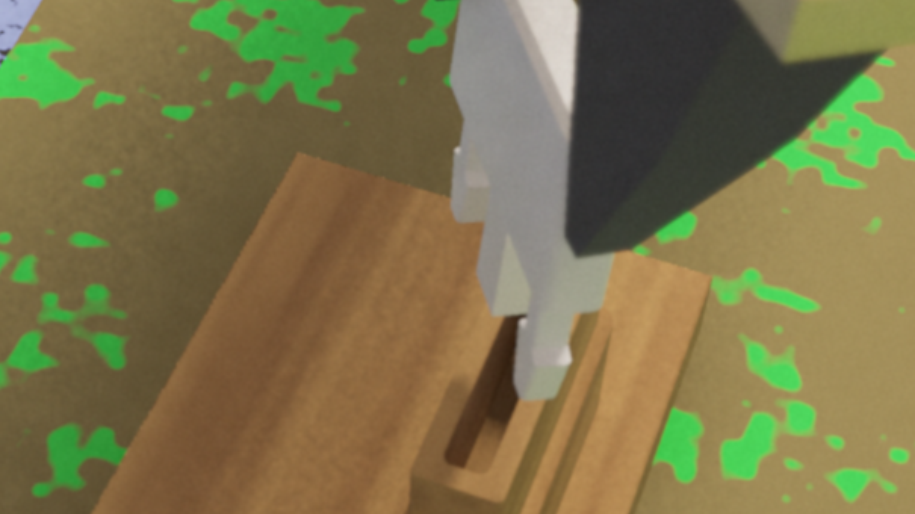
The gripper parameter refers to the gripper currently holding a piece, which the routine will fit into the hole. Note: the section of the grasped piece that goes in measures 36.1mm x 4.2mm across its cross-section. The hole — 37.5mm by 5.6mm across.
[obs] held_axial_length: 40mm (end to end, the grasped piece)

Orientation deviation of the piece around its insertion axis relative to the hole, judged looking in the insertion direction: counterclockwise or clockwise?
counterclockwise
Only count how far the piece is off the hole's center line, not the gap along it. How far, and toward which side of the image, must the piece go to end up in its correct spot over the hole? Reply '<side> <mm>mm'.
right 2.5mm
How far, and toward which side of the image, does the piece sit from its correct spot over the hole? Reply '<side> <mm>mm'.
left 2.5mm
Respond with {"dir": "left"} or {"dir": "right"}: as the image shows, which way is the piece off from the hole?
{"dir": "left"}
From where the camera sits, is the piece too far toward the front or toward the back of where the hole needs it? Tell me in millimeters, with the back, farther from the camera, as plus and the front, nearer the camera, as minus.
+0.7 mm
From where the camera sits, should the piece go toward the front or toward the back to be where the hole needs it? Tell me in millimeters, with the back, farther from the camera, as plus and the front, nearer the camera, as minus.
-0.7 mm
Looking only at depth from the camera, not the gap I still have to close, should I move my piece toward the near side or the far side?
Toward the near side.
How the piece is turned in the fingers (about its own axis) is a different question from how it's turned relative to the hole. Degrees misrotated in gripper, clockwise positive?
+5.2°
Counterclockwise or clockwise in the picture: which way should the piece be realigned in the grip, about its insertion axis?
counterclockwise
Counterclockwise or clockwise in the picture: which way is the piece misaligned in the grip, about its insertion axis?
clockwise
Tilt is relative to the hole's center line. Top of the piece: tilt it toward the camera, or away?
Toward
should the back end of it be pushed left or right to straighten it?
left
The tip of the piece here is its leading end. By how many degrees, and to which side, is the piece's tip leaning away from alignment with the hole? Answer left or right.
3.3 degrees, left
